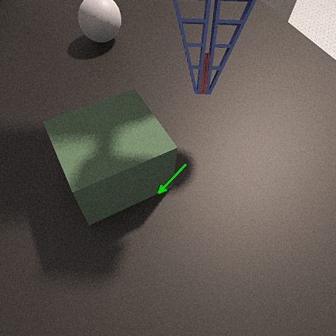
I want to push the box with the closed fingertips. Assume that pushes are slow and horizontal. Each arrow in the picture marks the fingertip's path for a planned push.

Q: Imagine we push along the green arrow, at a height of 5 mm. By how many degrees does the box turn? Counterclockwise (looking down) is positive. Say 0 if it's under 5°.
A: -8
